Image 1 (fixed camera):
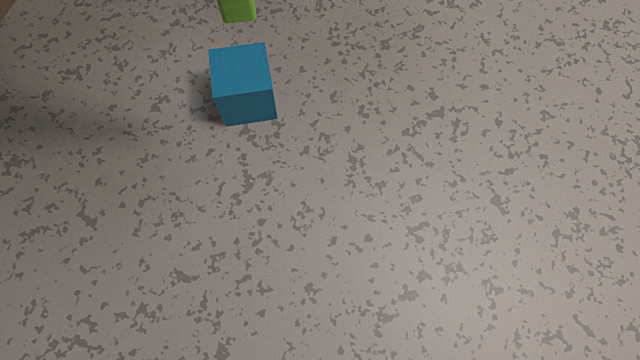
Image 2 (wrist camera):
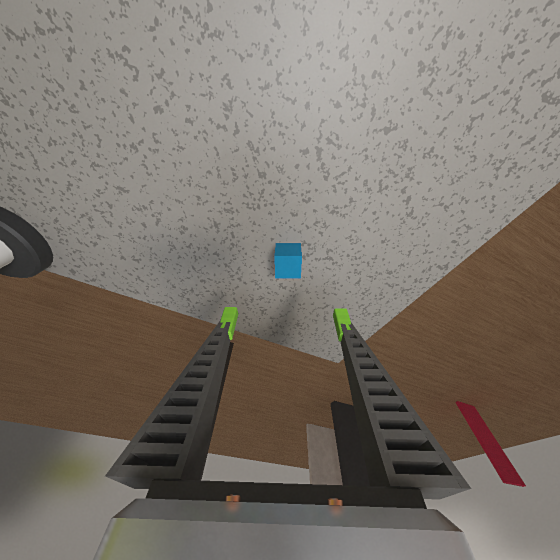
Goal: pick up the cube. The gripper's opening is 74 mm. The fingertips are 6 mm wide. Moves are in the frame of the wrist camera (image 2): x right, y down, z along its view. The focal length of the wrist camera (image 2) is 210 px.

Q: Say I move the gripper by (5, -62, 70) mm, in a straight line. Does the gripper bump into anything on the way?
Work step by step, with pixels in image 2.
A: Path of the gripper's tip: (285, 311) to (288, 246)
Height above the table: 104 mm to 11 mm
Nothing is in the way.
Answer: No

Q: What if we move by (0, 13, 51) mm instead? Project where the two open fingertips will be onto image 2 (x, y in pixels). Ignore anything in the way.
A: (247, 316) and (320, 317)

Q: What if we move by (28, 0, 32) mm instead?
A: (274, 305) and (354, 306)

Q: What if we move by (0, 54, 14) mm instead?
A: (241, 372) and (328, 374)

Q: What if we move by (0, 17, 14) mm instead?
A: (241, 329) and (328, 330)

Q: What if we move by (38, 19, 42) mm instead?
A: (285, 324) and (361, 325)

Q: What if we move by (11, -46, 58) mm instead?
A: (258, 259) and (329, 259)

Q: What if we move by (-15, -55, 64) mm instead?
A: (236, 251) and (304, 251)

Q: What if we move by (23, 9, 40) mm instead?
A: (269, 314) and (346, 315)
